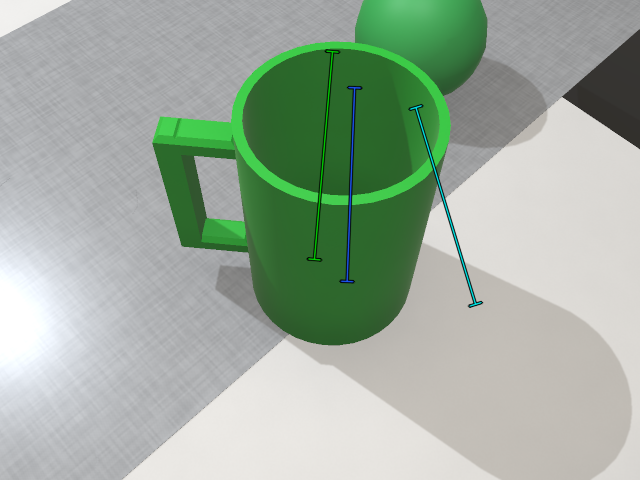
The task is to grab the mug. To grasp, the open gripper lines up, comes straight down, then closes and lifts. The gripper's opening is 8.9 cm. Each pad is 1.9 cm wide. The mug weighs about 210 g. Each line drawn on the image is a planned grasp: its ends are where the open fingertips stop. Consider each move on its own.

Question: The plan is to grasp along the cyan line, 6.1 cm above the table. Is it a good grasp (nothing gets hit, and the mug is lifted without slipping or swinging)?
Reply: No

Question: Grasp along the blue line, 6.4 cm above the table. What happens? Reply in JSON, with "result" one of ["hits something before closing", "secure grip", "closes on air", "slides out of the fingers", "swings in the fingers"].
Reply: {"result": "secure grip"}
